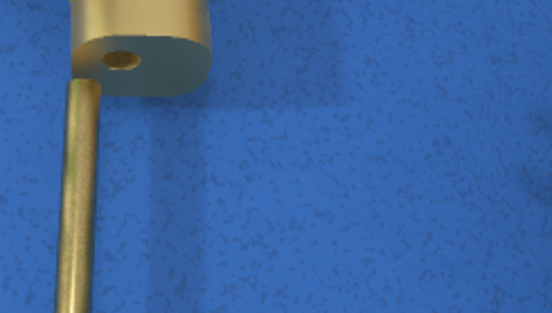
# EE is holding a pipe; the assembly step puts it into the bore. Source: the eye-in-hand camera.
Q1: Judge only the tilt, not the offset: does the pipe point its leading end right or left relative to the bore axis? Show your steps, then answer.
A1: Leading end at (83, 86)
30 mm back along its center line: (77, 218)
If it were straight, that would be at (83, 218)
The difference has a component of 6.3 px left
At about 4.94 px/mm, that's 6.3 / 4.94 = 1.3 mm
Its back end leans asin(1.3 / 30) = 2° that way, so its leading end points right
=> Right
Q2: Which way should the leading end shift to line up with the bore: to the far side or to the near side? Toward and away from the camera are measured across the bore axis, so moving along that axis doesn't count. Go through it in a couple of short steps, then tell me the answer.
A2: Leading end at (83, 86), bore at (120, 60)
Gap along the axis ≈ 2.6 mm
Pushed straight in, it lands at (83, 76)
Its miss has a component of 15.1 px to the far side
Scale that way ≈ 2.2 px/mm
Offset = 15.1 / 2.2 = 6.9 mm
=> Near side
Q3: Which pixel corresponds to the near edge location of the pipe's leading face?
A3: (83, 78)
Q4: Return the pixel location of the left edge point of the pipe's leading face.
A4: (66, 86)
